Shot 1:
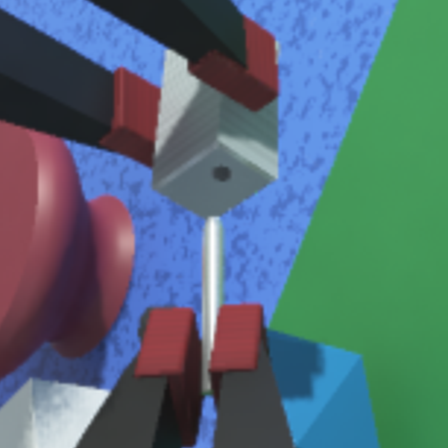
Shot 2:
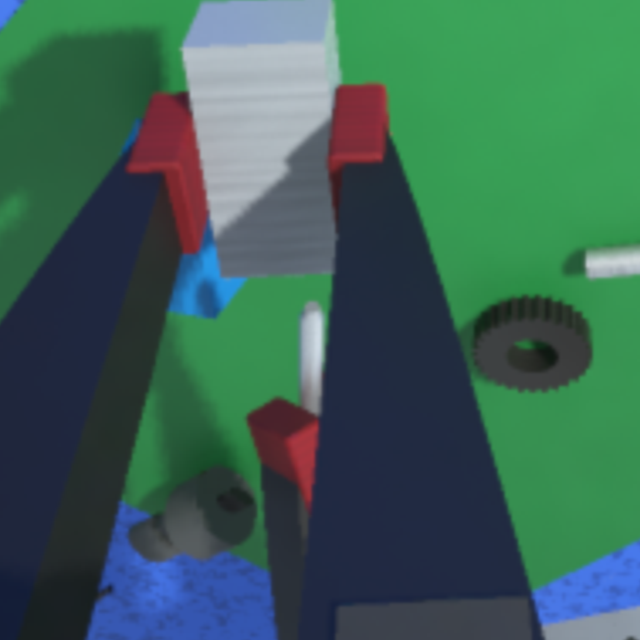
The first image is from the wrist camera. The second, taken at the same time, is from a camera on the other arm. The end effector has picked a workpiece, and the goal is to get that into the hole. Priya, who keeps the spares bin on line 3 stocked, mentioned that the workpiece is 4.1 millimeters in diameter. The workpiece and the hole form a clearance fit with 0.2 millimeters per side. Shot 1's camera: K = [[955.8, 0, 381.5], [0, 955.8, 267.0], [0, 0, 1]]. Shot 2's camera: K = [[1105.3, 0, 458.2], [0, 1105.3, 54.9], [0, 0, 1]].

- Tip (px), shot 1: [213, 219]
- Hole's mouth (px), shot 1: [222, 173]
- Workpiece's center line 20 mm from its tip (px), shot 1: [213, 317]
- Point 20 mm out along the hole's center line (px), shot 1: [217, 254]
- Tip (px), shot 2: [312, 307]
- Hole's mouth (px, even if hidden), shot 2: [314, 253]
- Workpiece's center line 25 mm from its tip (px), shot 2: [310, 399]
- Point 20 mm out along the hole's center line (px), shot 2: [325, 347]
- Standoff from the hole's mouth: 10.9 mm
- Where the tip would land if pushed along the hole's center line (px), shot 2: [305, 254]
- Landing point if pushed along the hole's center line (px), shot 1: [216, 176]
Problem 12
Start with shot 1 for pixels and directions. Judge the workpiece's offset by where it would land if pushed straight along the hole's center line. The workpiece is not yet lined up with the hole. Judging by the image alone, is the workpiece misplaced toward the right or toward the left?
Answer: Toward the left
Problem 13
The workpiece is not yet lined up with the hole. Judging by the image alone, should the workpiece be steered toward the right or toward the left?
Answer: Toward the right
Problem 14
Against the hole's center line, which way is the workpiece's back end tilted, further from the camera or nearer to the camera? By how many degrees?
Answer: Further, 11 degrees
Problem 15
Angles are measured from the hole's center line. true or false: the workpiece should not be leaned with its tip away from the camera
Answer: false
